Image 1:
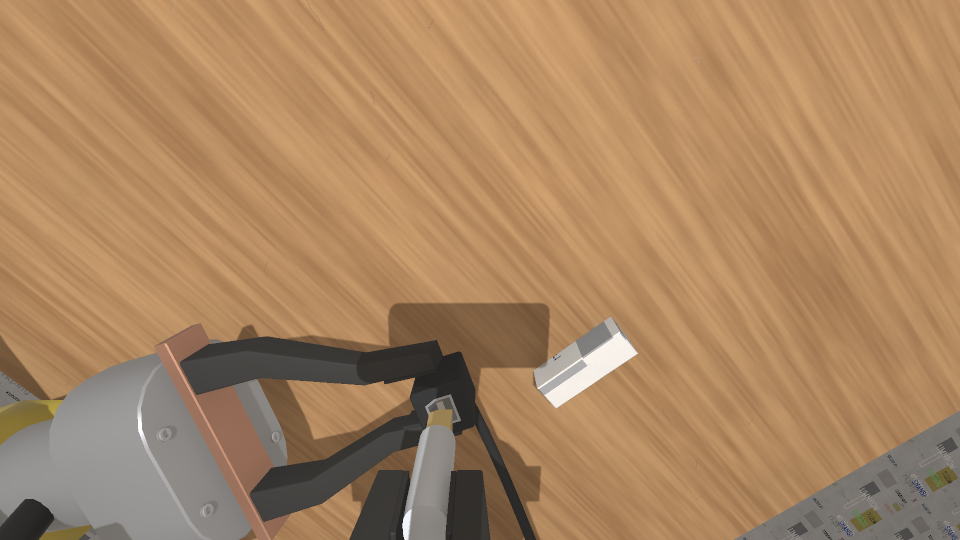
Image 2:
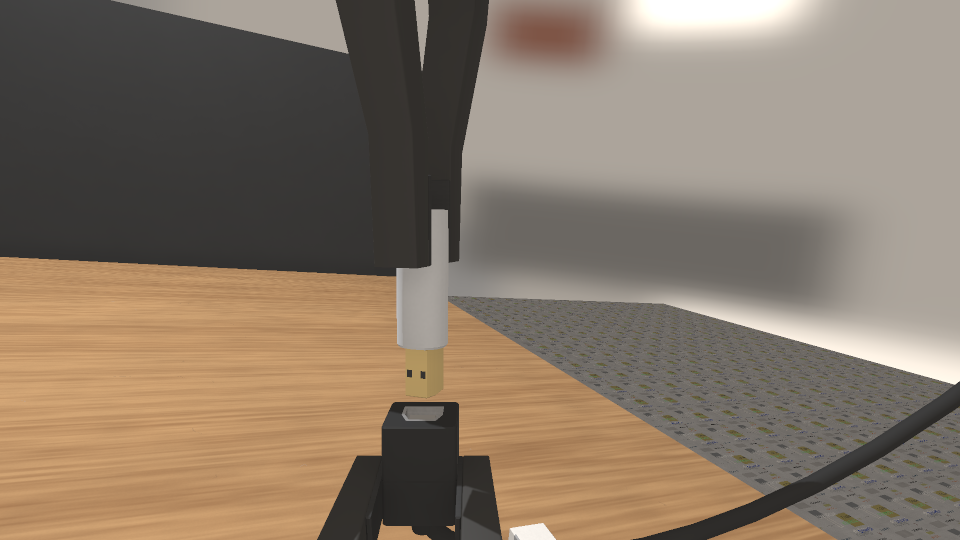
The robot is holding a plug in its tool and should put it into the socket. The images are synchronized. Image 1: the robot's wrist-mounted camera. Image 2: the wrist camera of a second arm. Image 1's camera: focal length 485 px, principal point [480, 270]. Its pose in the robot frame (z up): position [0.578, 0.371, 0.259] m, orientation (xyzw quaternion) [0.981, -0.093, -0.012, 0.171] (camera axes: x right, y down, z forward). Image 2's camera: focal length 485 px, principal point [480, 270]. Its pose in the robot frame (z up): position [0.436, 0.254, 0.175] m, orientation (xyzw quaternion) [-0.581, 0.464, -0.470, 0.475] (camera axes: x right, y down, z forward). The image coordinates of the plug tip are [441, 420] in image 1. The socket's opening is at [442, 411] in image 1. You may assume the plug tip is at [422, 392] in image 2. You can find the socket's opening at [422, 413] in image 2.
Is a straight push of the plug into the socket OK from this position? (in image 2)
Not yet. Turn the plug 19° counterclockwise, as seen from its back end. Then slide it straight in.
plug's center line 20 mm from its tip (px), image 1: [435, 460]
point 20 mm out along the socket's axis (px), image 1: [436, 448]
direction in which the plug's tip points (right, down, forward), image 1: [0.00, -0.24, 0.97]
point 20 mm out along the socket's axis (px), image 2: [422, 334]
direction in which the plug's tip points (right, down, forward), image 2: [-0.01, 1.00, 0.09]
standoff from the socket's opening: 5.3 mm
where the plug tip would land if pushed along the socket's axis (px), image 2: [422, 413]
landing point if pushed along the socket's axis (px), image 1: [442, 411]

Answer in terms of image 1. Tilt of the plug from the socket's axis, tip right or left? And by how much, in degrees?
0°
